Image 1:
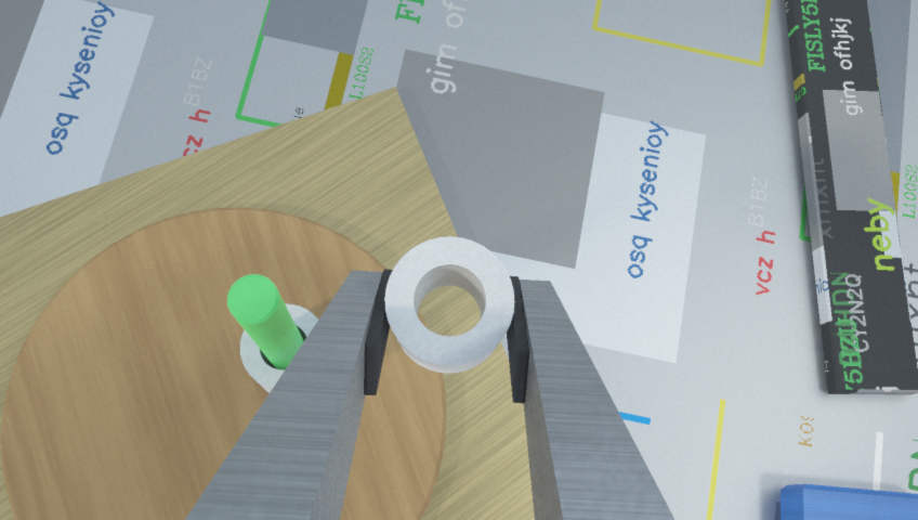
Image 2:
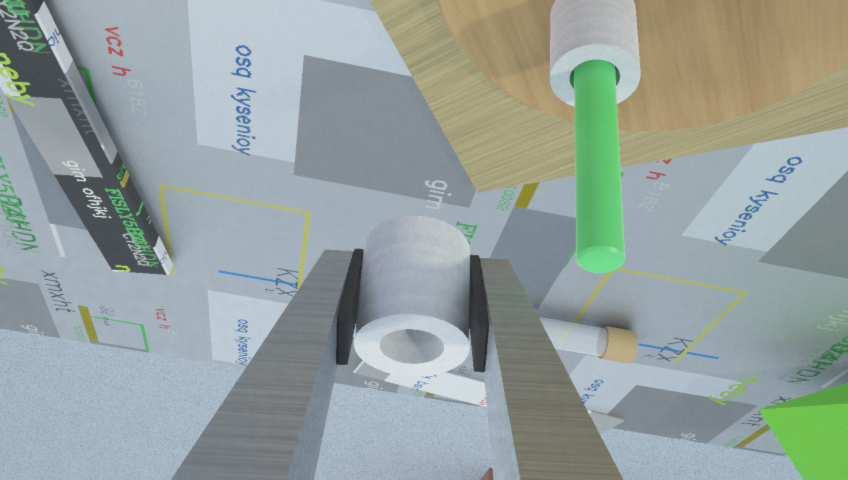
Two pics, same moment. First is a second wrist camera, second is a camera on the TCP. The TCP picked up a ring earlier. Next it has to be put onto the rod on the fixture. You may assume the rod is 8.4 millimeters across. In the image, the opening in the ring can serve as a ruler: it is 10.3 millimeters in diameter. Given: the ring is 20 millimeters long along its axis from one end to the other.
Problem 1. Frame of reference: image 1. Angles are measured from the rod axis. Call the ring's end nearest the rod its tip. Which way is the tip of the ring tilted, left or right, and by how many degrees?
Right, 3 degrees

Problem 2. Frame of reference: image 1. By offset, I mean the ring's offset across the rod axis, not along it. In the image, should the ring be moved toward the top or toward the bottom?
Top

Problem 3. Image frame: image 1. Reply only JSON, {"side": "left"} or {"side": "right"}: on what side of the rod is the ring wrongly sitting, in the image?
{"side": "right"}

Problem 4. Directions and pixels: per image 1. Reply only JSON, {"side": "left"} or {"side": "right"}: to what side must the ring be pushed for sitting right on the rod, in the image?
{"side": "left"}

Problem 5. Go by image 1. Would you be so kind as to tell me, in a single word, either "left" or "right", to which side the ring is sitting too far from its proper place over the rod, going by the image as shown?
right

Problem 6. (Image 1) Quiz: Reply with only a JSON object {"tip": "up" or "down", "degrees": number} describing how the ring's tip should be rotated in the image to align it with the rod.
{"tip": "down", "degrees": 5}

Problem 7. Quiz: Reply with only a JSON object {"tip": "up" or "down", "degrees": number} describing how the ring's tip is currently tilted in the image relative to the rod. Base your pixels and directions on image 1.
{"tip": "up", "degrees": 5}
